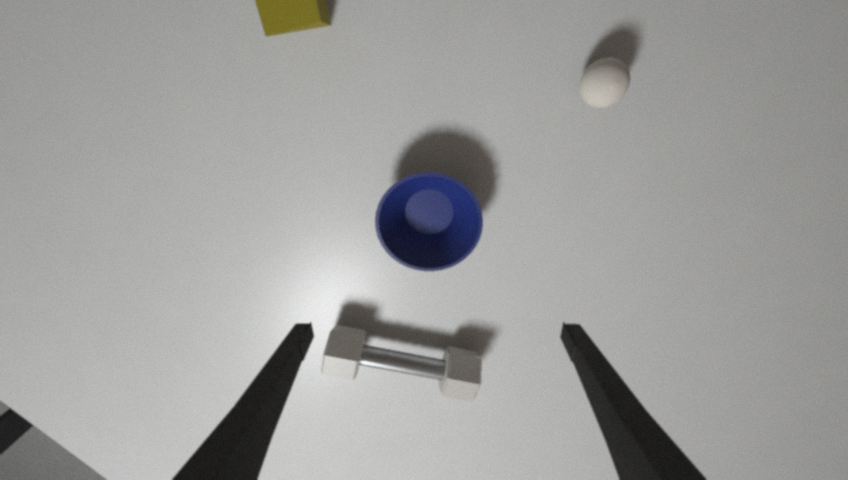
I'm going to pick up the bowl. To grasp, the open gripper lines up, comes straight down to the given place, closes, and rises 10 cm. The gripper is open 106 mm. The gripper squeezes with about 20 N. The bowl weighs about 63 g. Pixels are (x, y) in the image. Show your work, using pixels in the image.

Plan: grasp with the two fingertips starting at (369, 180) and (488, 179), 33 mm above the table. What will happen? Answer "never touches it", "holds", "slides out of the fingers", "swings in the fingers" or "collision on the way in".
Way in: clear.
The fingers overlap it by 3 mm from their tips.
They meet a corner or a slope.
That's too steep for friction to hold.
Answer: slides out of the fingers
